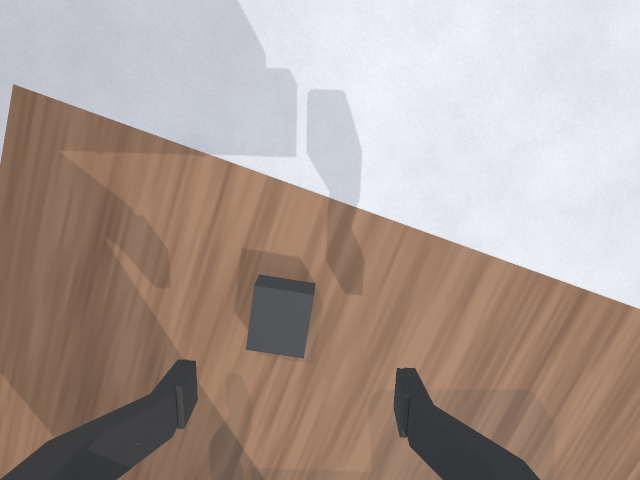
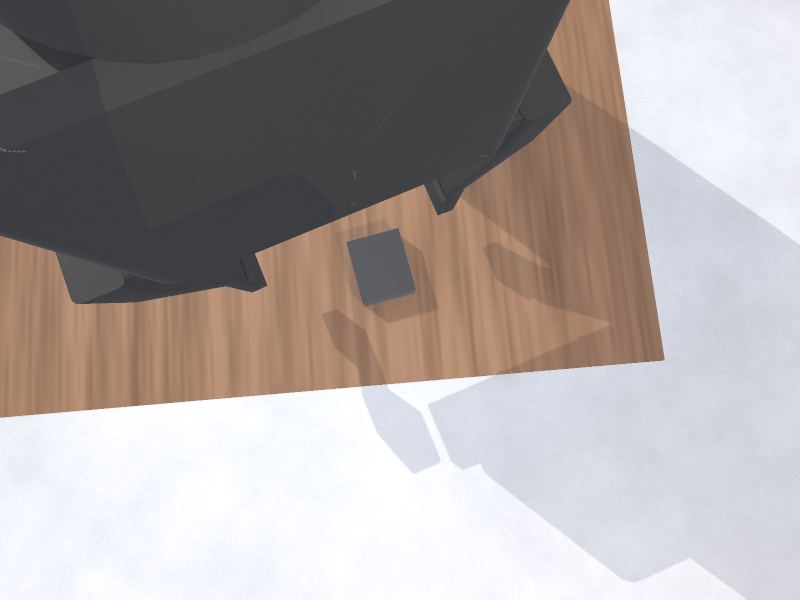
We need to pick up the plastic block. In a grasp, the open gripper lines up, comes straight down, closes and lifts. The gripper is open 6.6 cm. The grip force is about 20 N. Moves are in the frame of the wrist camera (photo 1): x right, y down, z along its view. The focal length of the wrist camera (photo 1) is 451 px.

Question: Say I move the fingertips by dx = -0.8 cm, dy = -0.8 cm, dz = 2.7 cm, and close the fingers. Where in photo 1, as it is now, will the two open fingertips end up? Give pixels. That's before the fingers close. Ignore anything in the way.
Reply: (195, 337) and (362, 343)

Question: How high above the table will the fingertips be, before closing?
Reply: 0.3 cm

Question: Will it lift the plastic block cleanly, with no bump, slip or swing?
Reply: Yes
